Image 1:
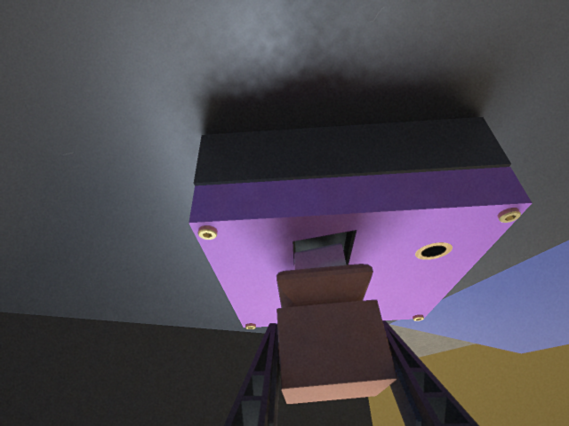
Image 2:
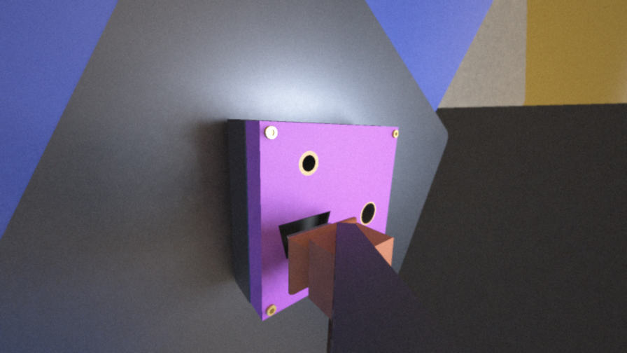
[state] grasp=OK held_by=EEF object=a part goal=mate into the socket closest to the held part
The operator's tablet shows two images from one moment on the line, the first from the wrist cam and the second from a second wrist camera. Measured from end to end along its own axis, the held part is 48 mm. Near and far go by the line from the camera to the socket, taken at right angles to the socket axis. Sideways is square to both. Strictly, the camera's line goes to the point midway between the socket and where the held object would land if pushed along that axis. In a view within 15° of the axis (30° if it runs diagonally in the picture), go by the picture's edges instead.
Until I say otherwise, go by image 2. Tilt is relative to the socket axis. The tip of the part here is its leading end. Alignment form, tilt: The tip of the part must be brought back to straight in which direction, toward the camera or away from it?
The tip must be brought back 2° toward the camera.

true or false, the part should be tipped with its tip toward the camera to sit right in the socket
true

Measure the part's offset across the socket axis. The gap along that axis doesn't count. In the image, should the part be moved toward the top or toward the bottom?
Top

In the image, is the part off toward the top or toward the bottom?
Bottom

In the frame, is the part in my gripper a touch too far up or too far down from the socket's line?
down
